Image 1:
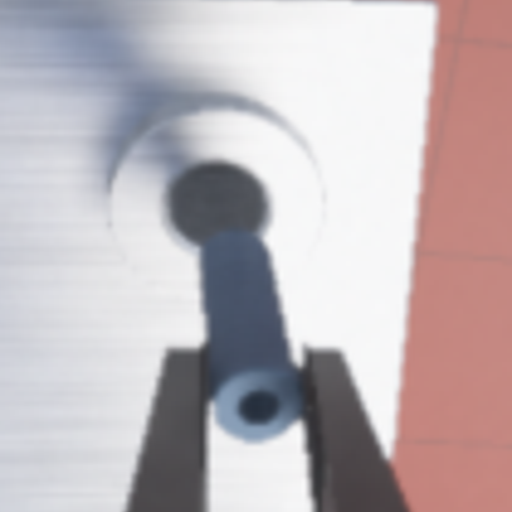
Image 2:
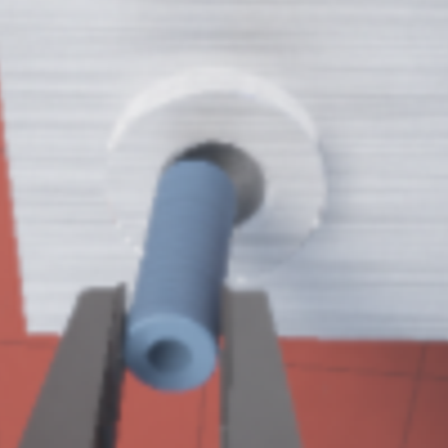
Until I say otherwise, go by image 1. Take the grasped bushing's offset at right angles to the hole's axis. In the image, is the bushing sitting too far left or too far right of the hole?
Right
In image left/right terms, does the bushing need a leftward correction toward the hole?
Yes
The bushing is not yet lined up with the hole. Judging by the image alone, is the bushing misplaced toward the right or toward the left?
Toward the right
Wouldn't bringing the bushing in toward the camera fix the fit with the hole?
Yes
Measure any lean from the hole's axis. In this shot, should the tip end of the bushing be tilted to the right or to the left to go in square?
It should be tilted to the right.
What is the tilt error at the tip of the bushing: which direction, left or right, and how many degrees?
Left, 2°
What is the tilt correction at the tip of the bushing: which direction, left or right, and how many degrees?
Right, 2°
